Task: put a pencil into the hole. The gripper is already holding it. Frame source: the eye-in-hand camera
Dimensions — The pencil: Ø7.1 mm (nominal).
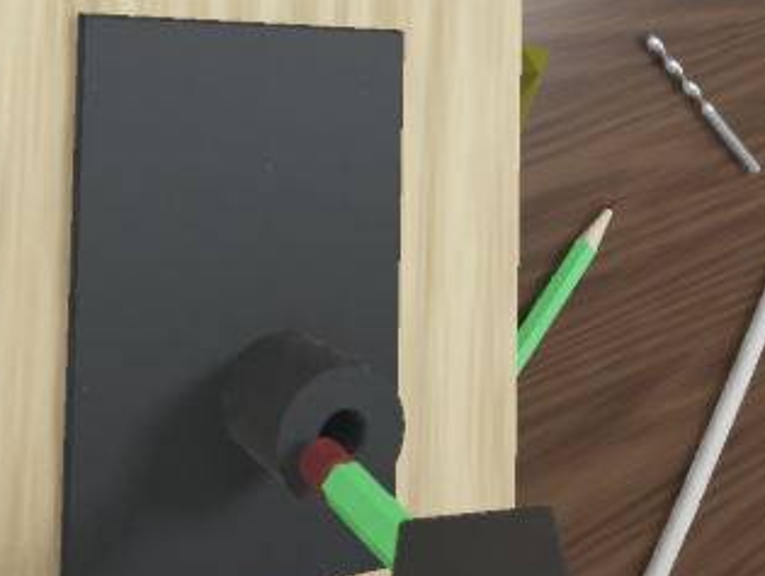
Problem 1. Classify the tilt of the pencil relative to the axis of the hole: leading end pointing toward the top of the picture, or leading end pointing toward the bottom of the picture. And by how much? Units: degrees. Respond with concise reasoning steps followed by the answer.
Leading end at [317, 456]
20 mm back along its center line: [379, 520]
If it were straight, that would be at [371, 499]
The difference has a component of 23.3 px toward the bottom of the picture
At about 7.18 px/mm, that's 23.3 / 7.18 = 3.2 mm
Its rear end leans asin(3.2 / 20) = 9° that way, so its leading end points toward the top of the picture
=> 9 degrees up
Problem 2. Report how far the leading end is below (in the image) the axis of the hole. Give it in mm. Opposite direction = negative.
1.7
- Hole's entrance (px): [343, 436]
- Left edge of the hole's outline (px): [320, 440]
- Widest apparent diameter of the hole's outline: 51 px
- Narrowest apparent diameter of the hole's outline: 42 px
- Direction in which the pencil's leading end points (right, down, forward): [-0.55, -0.13, 0.83]
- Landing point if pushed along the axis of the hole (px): [312, 453]
